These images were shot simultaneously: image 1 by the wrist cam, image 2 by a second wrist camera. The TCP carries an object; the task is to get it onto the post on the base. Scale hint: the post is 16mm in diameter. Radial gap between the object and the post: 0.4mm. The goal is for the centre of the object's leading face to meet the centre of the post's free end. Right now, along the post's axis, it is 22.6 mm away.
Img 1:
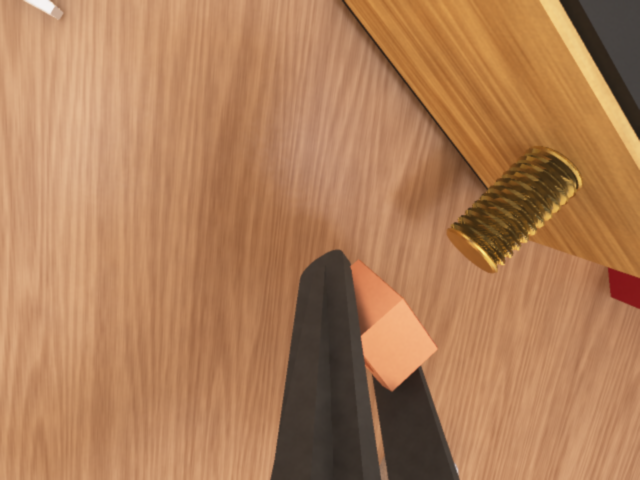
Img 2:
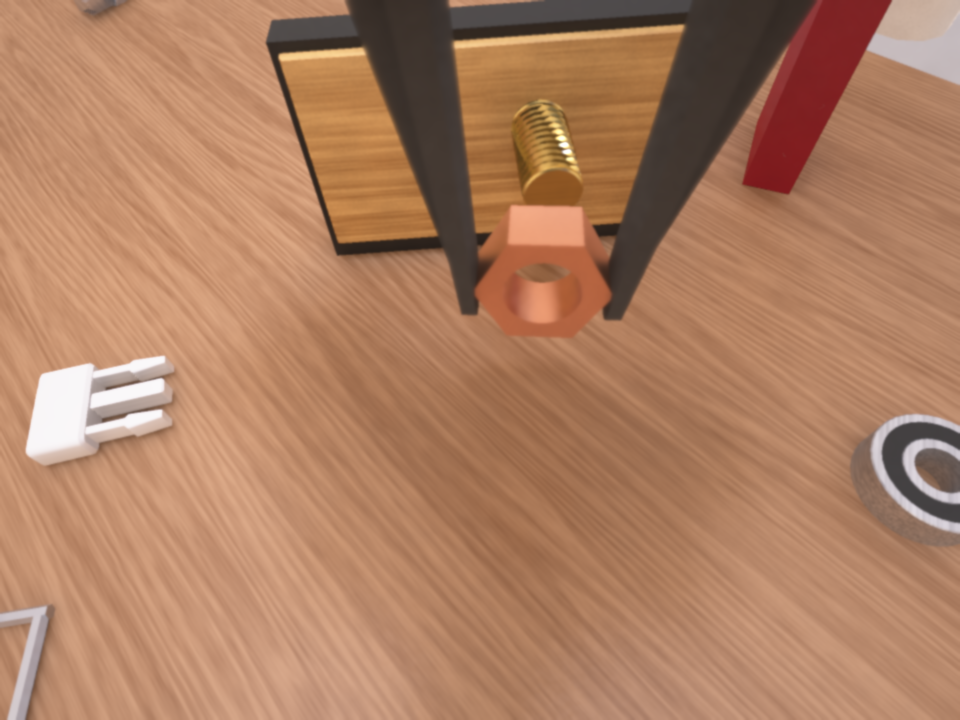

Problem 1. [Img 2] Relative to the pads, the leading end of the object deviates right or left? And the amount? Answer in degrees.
0 degrees

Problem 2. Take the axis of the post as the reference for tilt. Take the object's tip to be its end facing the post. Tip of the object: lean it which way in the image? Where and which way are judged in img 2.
Left

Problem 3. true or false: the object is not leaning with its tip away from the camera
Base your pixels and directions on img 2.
false

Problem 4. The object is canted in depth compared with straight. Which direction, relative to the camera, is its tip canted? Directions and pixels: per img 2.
Away from the camera

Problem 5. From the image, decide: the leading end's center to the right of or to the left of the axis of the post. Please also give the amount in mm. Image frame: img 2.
Left, 5 mm

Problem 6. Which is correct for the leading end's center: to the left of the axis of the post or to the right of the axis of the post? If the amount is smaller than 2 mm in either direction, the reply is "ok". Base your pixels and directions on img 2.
Left

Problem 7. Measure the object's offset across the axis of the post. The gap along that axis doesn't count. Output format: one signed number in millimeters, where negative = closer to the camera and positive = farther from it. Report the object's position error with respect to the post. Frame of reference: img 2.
-3

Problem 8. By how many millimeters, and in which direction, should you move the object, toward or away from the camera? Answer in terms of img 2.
3 mm away from the camera

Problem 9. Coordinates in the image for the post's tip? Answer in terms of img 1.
(468, 252)

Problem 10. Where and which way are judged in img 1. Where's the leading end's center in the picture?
(392, 305)

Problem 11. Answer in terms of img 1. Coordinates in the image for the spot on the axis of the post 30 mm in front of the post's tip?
(382, 337)

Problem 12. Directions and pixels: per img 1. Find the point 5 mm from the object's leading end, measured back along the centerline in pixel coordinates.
(376, 319)

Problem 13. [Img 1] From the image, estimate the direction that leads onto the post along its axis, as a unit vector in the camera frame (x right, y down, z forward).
[0.71, -0.70, -0.02]

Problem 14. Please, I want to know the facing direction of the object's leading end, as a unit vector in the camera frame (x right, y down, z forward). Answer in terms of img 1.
[0.76, -0.62, 0.16]

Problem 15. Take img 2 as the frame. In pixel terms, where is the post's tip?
(553, 194)

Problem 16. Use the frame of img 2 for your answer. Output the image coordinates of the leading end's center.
(542, 254)

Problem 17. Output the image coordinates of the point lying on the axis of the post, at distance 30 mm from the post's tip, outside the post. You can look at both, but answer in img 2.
(572, 283)

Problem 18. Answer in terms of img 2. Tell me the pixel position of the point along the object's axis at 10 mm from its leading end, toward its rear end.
(542, 283)

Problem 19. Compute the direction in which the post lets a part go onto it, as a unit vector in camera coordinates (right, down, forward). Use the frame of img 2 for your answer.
[-0.06, -0.83, 0.55]

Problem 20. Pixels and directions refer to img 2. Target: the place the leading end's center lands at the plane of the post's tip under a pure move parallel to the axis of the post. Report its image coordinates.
(530, 188)

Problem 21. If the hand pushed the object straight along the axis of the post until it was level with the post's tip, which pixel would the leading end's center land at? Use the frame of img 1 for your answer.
(460, 238)
